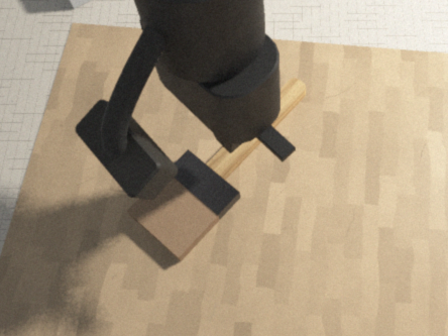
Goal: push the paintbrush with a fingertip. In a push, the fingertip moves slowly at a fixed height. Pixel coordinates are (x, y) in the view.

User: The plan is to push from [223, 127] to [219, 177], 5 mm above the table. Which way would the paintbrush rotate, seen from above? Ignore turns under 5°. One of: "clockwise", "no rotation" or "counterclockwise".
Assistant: clockwise
